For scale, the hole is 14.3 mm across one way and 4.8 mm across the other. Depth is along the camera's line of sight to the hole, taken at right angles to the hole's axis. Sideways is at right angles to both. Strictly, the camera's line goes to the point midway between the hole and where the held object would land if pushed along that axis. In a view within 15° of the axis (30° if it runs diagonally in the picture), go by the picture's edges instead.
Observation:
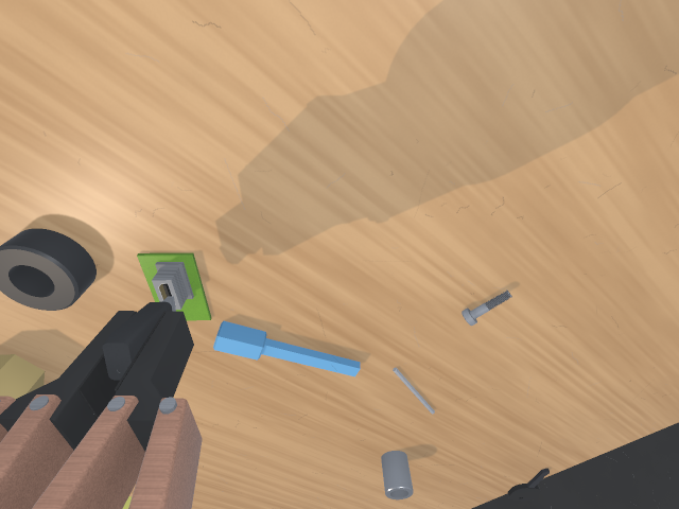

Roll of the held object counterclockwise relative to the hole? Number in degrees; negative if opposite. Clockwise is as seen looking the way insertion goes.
0

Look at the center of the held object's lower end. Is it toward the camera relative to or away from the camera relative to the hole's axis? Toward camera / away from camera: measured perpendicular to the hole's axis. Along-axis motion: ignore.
toward

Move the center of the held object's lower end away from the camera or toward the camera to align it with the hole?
away

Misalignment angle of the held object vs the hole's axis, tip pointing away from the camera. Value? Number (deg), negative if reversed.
15

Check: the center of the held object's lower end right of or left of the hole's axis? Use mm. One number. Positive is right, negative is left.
5.1

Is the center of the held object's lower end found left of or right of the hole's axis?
right

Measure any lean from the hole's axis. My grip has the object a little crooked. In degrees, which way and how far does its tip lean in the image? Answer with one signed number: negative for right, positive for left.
-10°

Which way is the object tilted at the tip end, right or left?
Right
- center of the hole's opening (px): [166, 295]
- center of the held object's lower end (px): [171, 310]
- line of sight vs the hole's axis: 47°
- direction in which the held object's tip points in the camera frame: [-0.02, -0.27, 0.96]
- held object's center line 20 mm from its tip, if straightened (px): [152, 344]
